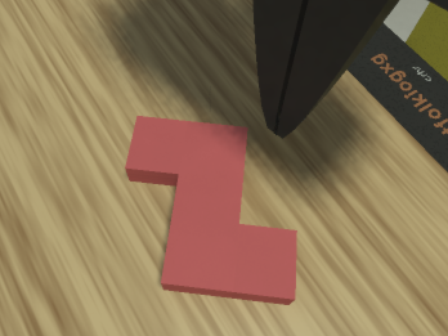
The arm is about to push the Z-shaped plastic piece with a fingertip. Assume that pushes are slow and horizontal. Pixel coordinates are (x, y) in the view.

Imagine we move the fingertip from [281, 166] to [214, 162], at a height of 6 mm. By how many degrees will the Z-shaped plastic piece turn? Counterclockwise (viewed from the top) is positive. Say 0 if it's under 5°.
22
